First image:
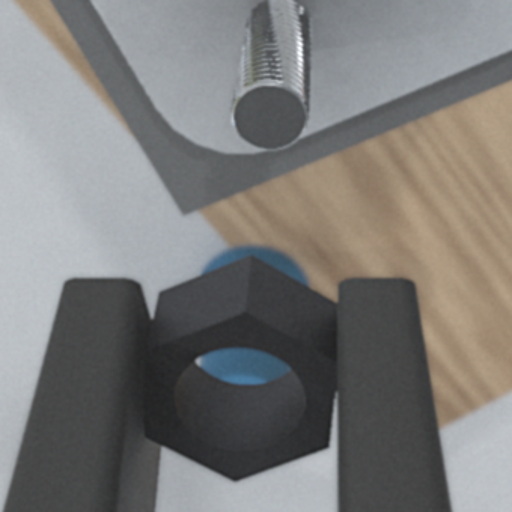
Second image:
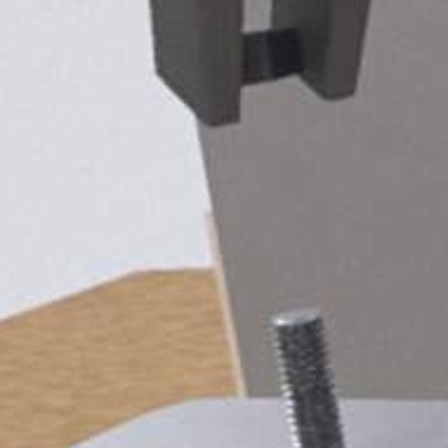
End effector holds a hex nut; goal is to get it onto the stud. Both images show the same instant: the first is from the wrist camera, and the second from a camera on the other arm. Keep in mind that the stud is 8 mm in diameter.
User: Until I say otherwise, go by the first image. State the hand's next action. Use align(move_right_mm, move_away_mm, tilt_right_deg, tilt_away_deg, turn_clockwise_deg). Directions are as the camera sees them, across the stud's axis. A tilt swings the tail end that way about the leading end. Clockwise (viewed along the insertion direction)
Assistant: align(0.0, 0.0, 0, 0, 0)
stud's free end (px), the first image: (269, 117)
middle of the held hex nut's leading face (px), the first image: (246, 336)
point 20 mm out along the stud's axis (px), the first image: (257, 226)
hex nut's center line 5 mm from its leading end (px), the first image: (241, 382)
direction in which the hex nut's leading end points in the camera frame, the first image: [0.00, -0.42, 0.91]
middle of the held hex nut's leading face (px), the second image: (254, 81)
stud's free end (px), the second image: (296, 315)
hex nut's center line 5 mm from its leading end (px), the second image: (248, 47)
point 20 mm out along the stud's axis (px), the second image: (272, 181)
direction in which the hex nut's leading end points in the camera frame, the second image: [0.17, 0.97, 0.18]
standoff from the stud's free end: 34.5 mm
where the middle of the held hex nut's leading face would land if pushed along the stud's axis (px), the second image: (296, 315)
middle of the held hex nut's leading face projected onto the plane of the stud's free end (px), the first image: (269, 118)
